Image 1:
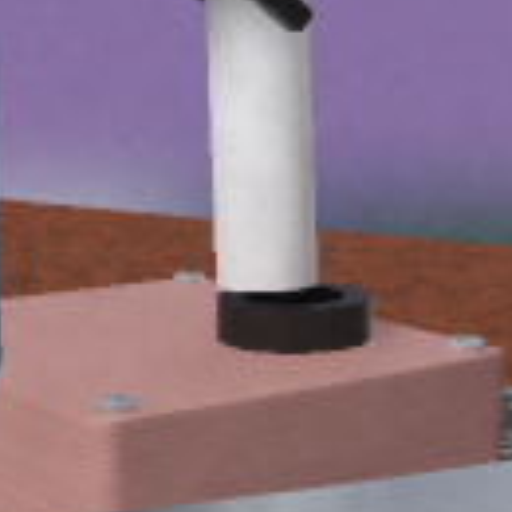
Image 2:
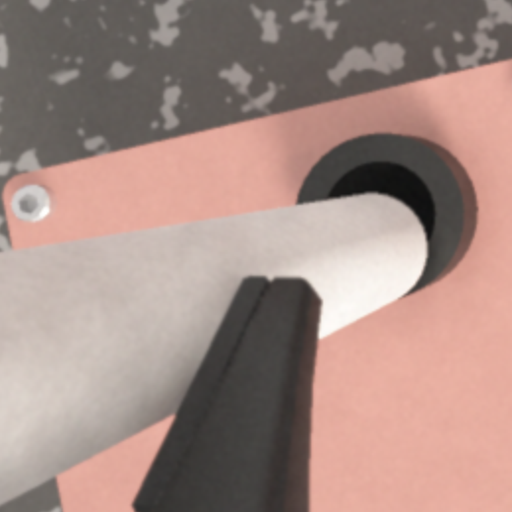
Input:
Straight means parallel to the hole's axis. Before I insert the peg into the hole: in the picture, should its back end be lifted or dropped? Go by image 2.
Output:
Lifted
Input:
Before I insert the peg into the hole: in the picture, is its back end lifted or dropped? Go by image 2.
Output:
Dropped
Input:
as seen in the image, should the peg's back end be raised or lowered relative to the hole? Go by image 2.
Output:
it should be raised.
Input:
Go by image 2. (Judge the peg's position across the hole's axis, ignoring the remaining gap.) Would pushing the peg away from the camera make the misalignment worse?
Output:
Yes
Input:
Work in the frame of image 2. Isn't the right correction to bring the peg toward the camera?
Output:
Yes
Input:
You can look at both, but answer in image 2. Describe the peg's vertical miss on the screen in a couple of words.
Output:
Too far down
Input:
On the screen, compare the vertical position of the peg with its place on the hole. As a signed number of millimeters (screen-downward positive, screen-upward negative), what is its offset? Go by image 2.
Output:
+4.9 mm
